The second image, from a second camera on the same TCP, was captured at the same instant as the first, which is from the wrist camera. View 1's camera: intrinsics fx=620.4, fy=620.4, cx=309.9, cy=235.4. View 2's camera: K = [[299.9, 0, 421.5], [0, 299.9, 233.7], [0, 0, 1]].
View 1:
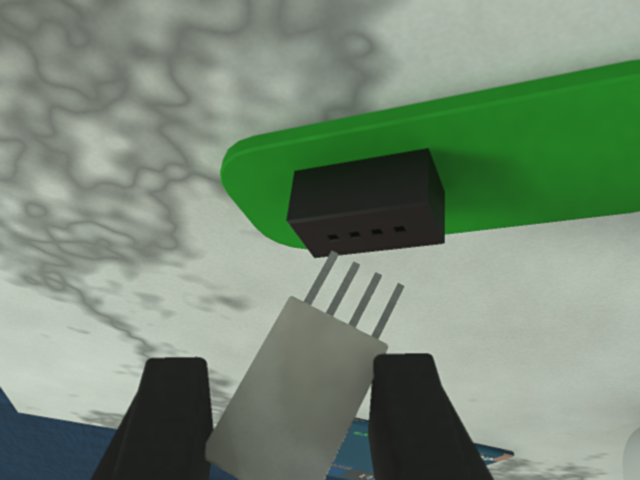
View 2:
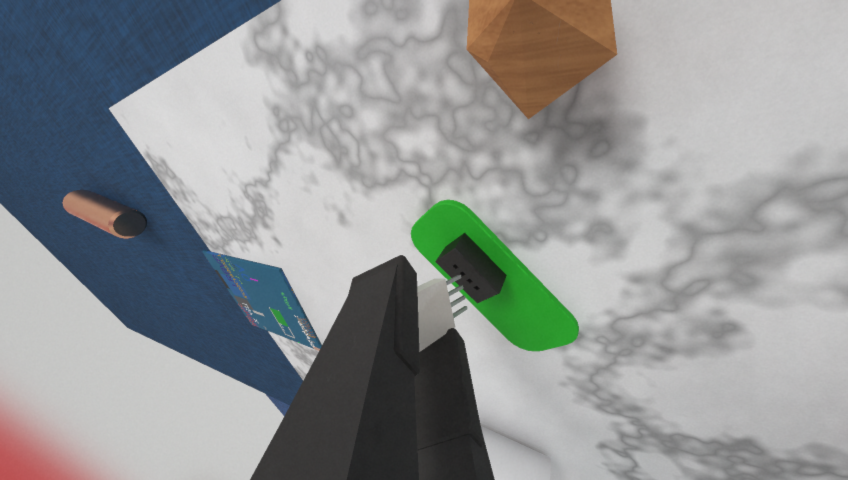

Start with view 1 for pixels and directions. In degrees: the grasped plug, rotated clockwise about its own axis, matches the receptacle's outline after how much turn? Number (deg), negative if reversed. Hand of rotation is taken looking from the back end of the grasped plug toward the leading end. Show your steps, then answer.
Across its leading end, its midline runs from (331, 252) to (404, 286)
Matched to the receptacle, that would run from (334, 259) to (403, 280)
So it's rolled about 24° clockwise
So: -24
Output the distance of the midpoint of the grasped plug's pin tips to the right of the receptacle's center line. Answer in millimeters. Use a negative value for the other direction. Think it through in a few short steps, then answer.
Leading end at (367, 269), receptacle at (365, 234)
Gap along the axis ≈ 6.6 mm
Pushed straight in, it lands at (370, 230)
Its miss has a component of 4.6 px to the right
Scale that way ≈ 6.71 px/mm
Offset = 4.6 / 6.71 = 0.7 mm
So: 0.7
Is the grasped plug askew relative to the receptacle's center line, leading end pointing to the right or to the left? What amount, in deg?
22° right
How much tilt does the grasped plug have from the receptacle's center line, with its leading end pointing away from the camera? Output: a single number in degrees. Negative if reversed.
-9
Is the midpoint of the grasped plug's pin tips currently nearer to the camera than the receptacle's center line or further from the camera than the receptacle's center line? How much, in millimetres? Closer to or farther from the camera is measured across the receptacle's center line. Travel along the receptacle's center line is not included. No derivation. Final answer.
1.0 mm nearer
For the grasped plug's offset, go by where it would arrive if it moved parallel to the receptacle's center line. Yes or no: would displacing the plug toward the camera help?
No
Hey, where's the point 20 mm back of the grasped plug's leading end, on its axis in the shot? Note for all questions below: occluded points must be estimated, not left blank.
(301, 395)
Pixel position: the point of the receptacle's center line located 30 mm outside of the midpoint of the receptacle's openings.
(349, 435)
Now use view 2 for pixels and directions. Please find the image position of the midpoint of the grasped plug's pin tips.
(462, 292)
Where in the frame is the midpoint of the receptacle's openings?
(466, 277)
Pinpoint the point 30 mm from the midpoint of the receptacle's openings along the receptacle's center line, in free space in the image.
(428, 348)
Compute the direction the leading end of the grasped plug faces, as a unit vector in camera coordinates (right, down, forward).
[0.69, -0.21, 0.70]
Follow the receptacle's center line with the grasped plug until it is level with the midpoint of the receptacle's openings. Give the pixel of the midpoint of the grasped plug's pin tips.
(469, 279)
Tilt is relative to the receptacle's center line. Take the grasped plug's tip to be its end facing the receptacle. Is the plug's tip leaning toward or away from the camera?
It's leaning away from the camera.
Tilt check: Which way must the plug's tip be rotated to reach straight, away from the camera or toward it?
The tip must be rotated 10° toward the camera.
